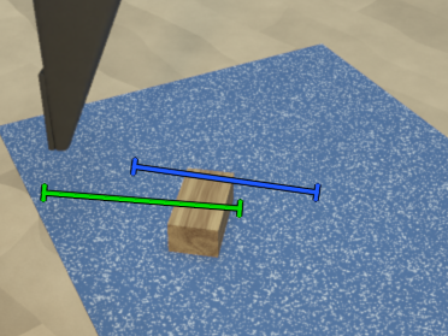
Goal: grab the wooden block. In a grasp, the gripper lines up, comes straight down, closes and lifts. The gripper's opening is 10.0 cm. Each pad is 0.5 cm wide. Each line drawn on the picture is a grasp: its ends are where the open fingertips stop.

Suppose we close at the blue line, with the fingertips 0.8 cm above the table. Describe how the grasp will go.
The fingers miss it, and close on air.
